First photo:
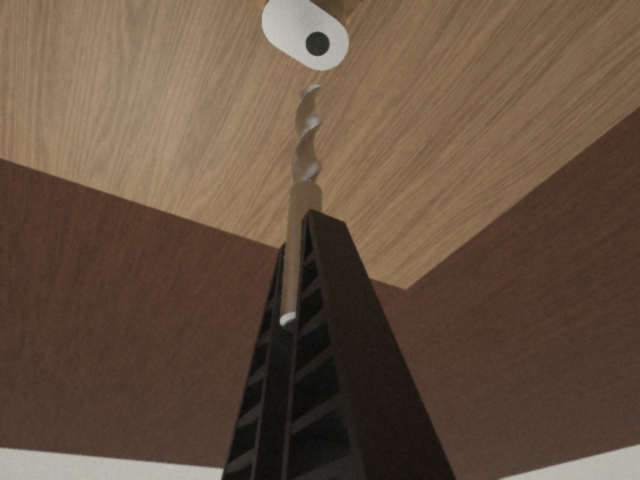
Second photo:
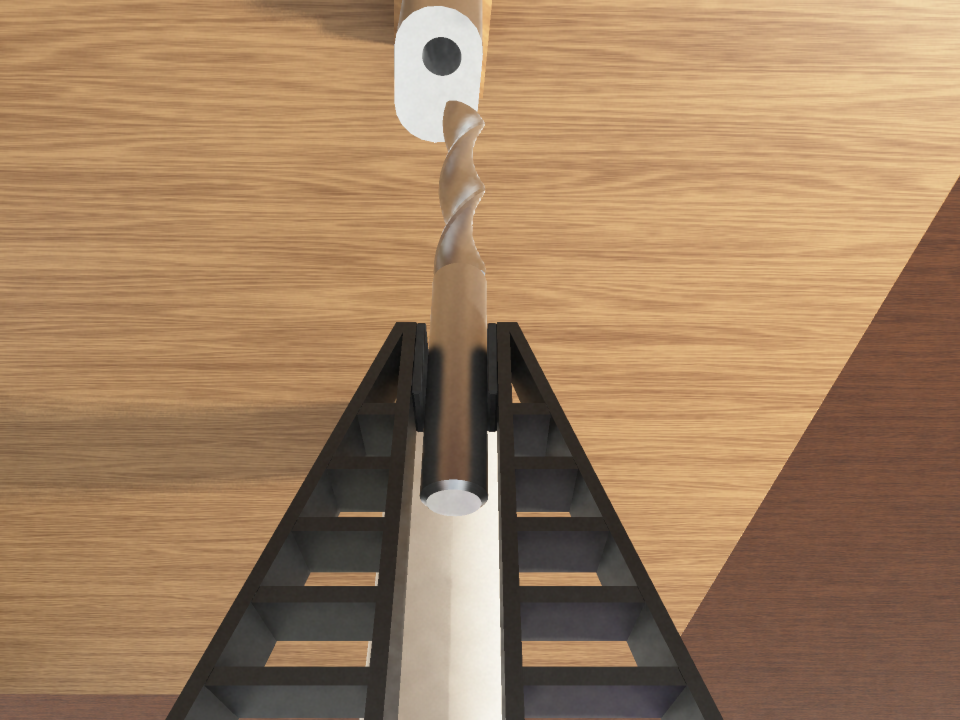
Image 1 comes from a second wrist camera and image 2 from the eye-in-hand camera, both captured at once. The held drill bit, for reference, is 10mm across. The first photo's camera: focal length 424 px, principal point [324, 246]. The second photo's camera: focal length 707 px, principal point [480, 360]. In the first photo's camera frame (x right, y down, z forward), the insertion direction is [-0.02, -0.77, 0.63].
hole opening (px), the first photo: [317, 44]
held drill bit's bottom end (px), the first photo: [310, 91]
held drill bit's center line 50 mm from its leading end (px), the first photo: [306, 175]
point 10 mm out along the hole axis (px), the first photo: [317, 55]
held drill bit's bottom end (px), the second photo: [464, 113]
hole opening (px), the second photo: [441, 56]
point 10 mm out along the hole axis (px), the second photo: [440, 75]
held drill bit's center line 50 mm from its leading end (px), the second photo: [460, 254]
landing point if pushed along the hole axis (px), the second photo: [465, 58]
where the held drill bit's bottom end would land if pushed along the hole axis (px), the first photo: [310, 56]

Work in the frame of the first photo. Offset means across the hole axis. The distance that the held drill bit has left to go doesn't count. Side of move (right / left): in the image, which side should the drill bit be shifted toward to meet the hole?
Right

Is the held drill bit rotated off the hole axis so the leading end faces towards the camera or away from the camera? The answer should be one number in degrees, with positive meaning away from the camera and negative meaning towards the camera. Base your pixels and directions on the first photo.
1

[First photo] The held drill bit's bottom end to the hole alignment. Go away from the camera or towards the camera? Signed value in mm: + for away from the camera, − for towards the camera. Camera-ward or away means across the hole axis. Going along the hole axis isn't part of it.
-5.4

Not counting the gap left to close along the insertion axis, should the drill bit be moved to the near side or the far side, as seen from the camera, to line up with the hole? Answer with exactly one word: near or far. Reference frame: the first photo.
near

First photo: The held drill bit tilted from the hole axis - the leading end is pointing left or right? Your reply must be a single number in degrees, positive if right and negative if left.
1
